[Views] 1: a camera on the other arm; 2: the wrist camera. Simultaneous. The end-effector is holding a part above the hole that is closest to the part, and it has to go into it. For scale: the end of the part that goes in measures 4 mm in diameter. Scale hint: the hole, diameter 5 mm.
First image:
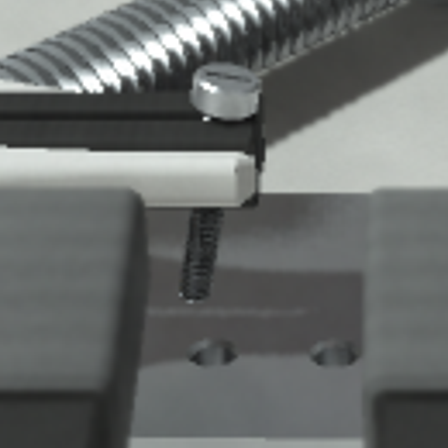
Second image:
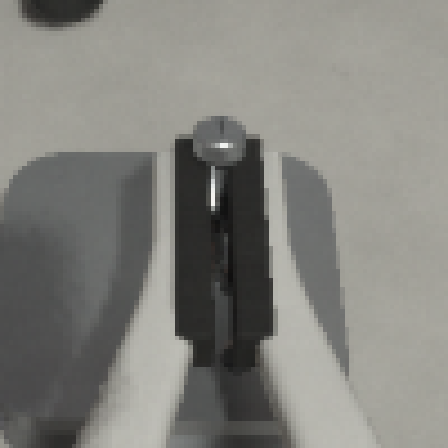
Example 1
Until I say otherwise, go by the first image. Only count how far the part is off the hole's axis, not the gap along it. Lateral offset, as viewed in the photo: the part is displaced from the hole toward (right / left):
Left
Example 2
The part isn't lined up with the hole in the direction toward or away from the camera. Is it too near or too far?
Too far
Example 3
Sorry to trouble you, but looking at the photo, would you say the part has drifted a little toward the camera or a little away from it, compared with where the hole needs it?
away
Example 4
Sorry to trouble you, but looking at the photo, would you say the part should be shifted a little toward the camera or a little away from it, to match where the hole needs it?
toward
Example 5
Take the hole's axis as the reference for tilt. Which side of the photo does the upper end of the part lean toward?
The right.
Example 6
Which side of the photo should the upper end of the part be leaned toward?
The left.
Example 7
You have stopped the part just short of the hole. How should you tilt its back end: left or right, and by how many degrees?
Left, 10°
